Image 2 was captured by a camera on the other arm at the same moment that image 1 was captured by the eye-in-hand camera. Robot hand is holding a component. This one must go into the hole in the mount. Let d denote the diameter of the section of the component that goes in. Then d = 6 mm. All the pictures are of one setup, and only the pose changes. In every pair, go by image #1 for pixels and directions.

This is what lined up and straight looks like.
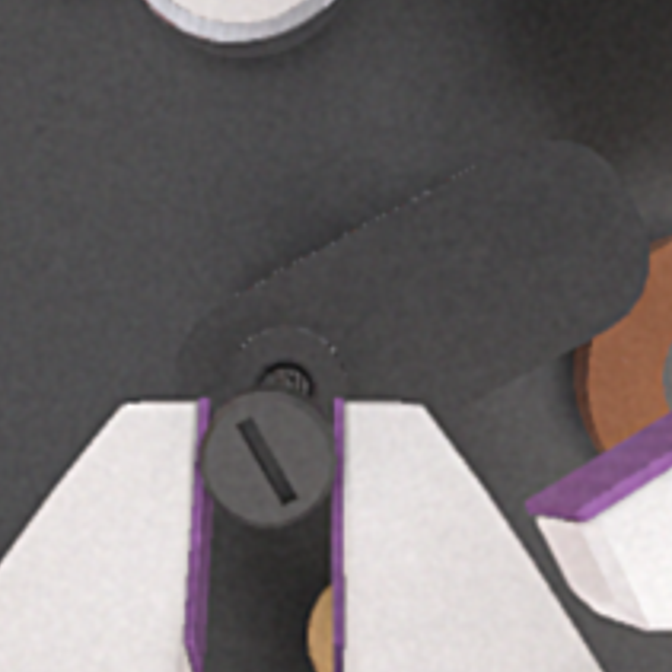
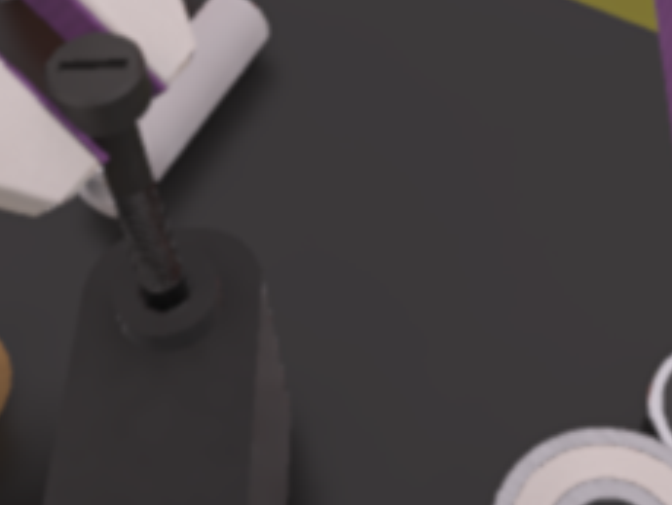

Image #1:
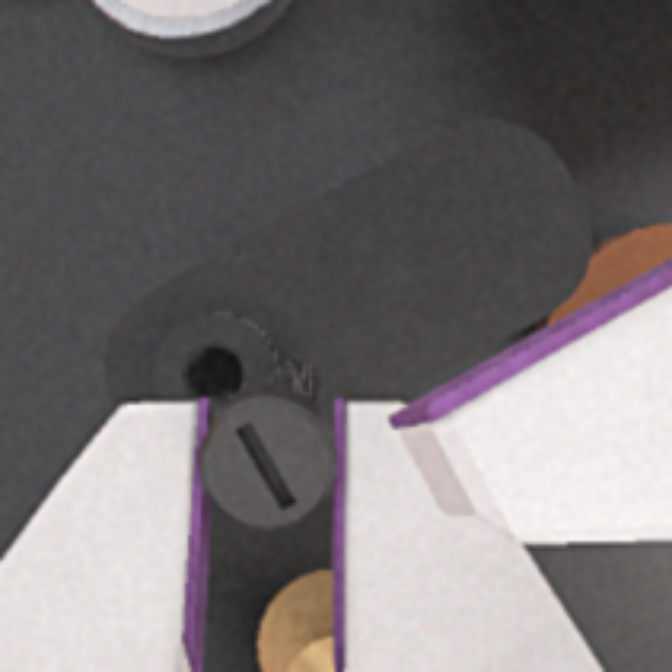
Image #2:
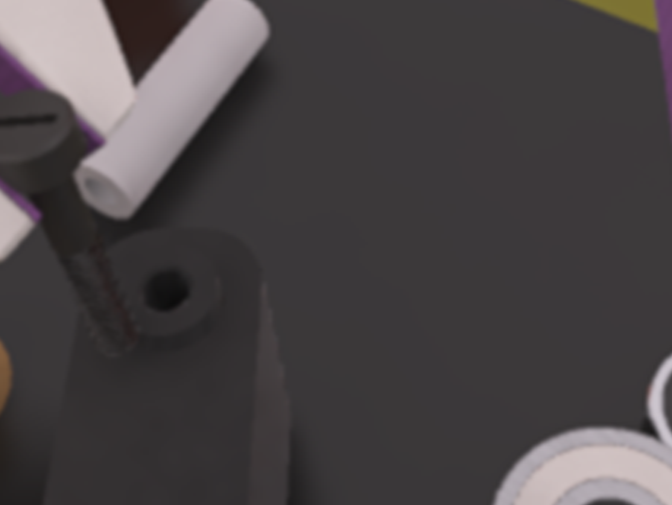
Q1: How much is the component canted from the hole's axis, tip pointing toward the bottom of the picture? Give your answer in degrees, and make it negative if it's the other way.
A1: -5
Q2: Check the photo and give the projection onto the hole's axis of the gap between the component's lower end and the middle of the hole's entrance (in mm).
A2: 0

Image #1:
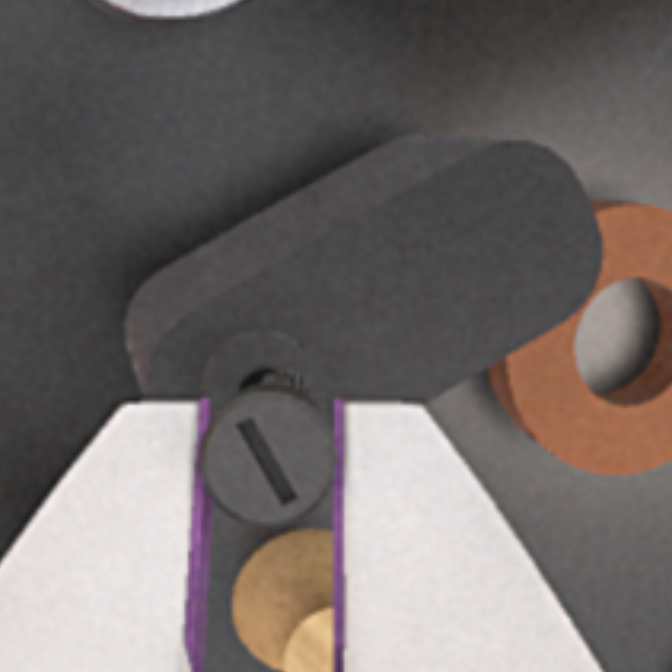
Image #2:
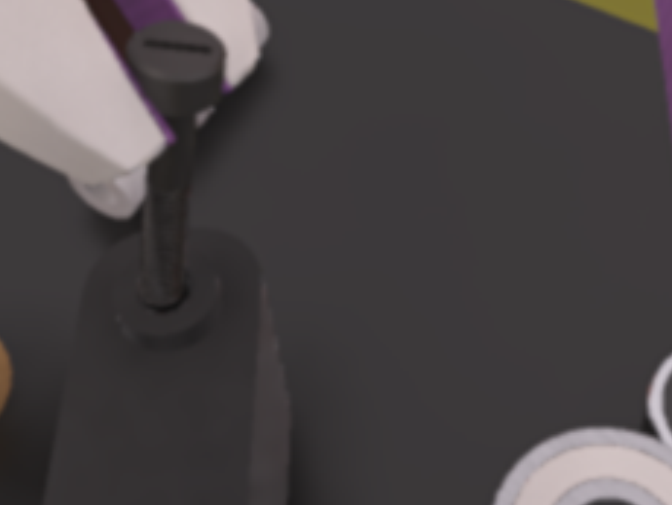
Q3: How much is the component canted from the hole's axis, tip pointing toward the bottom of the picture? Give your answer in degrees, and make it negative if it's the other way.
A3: +6
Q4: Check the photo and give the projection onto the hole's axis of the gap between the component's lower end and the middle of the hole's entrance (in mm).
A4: 3

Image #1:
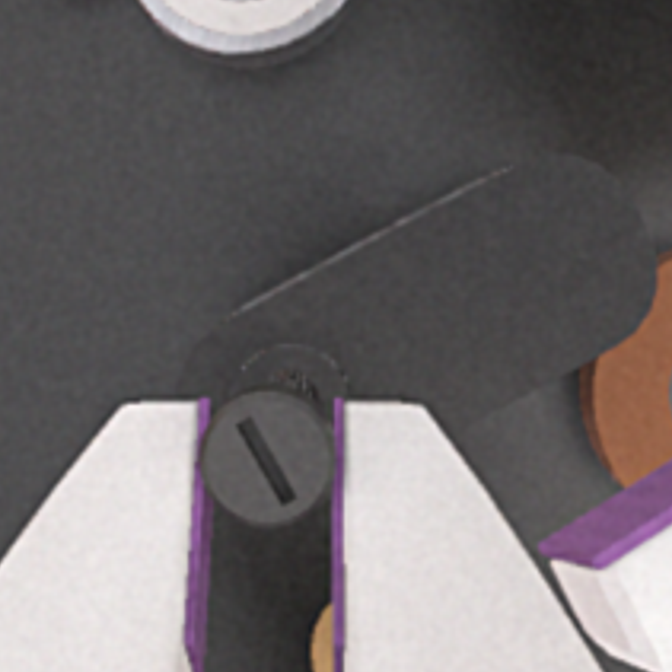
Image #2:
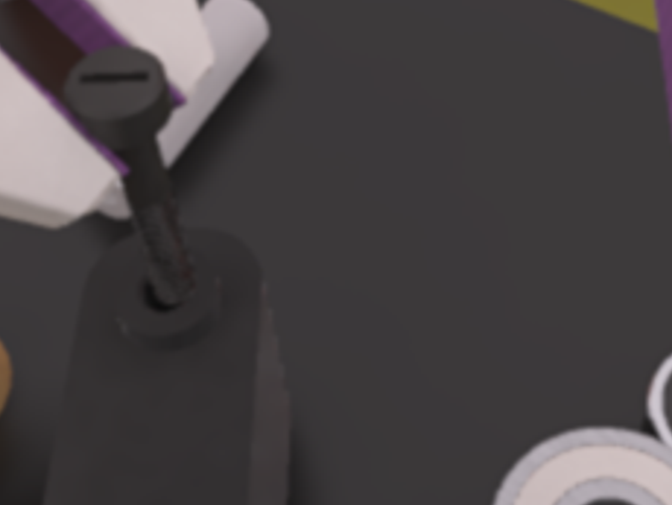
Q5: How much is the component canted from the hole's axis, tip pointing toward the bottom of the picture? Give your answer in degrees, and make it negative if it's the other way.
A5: 0
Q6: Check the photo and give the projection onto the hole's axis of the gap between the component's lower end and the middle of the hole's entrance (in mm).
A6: 2

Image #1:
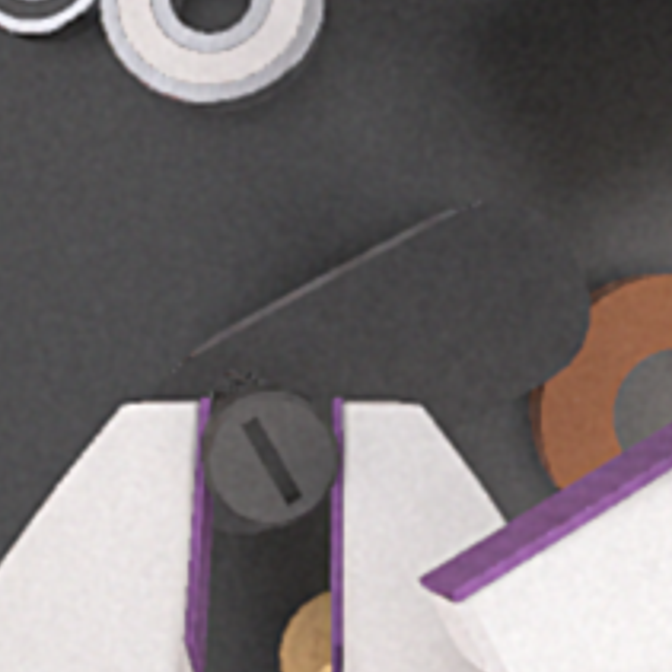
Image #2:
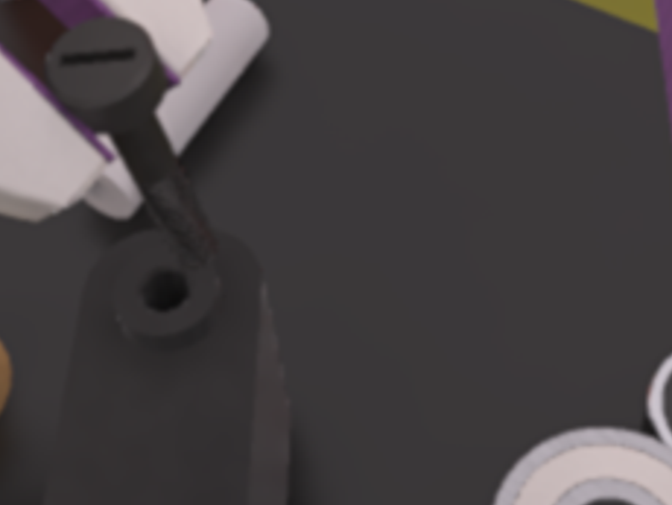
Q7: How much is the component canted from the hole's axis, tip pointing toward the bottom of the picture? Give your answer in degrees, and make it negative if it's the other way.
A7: 0
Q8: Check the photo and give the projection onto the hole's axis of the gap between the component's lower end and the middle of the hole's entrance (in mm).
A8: 14
